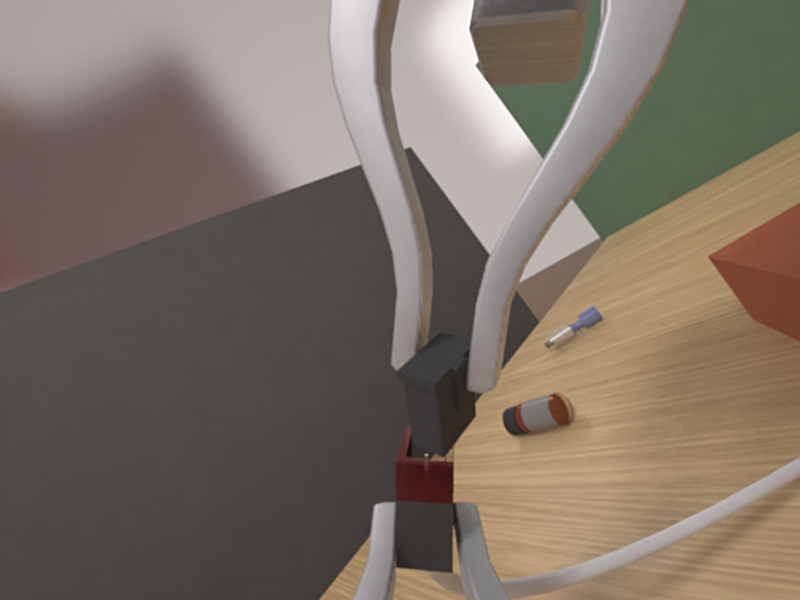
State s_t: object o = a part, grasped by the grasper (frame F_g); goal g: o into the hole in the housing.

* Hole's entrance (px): [427, 442]
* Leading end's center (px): [445, 429]
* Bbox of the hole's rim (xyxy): [404, 428, 446, 459]
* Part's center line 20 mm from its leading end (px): [438, 356]
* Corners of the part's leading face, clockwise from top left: [446, 403], [477, 415], [444, 459], [411, 444]
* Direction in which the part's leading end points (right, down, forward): [0.12, 0.88, 0.45]
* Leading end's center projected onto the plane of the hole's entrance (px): [445, 448]
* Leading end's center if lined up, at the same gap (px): [427, 424]
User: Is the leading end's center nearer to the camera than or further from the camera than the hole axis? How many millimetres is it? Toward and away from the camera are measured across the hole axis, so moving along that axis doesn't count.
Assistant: Nearer, 2.5 mm
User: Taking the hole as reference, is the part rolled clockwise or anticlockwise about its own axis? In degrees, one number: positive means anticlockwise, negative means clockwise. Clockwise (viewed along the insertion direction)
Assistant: -31
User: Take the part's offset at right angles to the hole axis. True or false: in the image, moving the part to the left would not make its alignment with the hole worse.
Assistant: True
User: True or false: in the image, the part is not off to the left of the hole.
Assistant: True
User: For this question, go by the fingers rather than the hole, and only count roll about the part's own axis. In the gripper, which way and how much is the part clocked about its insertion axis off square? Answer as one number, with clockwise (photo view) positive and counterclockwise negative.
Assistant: 14°
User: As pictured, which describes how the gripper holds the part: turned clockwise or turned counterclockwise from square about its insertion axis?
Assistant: It's held turned clockwise from square.
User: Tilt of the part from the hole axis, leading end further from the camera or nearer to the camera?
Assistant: Further
